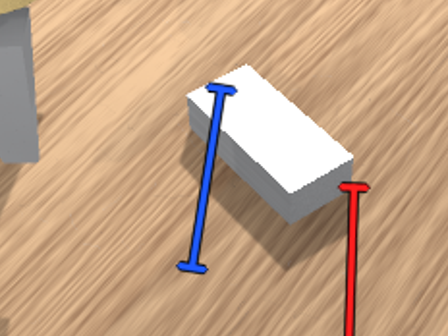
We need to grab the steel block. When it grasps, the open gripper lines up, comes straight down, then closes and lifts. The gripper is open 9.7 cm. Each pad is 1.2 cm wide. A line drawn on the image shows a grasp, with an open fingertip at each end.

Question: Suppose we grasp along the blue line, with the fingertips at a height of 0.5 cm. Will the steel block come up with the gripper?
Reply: No
